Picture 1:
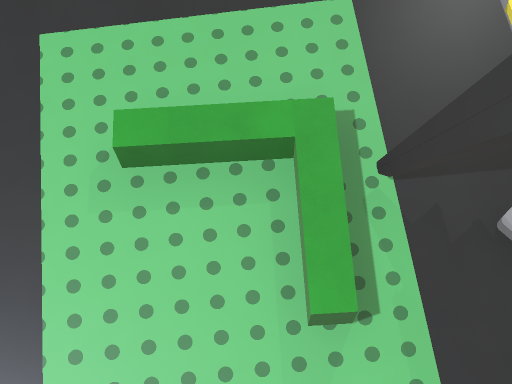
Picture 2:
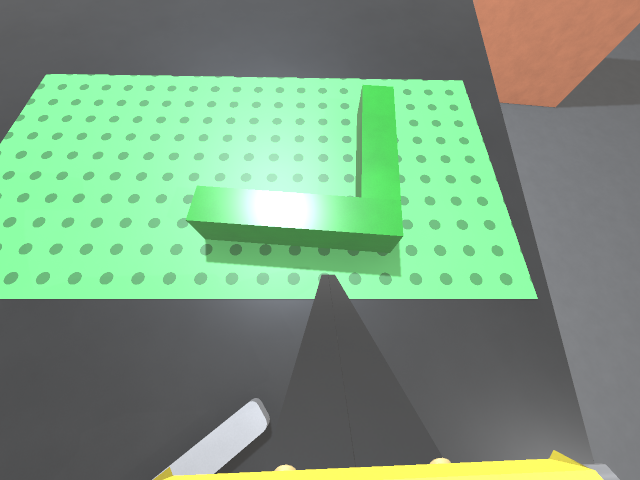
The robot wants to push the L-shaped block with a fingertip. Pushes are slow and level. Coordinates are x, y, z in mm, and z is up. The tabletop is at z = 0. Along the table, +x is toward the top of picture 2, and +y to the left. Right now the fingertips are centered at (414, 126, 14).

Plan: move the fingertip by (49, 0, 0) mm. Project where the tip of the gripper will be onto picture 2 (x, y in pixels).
(326, 219)

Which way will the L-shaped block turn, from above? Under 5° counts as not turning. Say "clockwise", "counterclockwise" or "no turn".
no turn

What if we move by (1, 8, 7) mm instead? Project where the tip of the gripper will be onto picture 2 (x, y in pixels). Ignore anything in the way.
(316, 276)

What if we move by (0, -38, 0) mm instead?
(381, 280)

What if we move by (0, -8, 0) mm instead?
(339, 280)

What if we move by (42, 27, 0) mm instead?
(292, 226)

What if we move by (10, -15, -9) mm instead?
(346, 270)

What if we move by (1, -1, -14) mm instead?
(328, 283)

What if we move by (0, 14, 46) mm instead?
(306, 259)

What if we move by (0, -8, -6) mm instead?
(338, 282)
